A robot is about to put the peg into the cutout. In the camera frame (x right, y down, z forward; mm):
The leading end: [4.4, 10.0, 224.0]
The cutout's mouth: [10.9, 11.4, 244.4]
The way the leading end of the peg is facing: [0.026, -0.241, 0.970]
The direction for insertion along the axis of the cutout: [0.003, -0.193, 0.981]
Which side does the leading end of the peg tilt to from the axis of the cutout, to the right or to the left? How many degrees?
1 degree right
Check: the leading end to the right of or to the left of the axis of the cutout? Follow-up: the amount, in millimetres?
6.4 mm left
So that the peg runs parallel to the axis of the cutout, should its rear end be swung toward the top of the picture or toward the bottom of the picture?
Up
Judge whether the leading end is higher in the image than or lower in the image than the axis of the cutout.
Higher
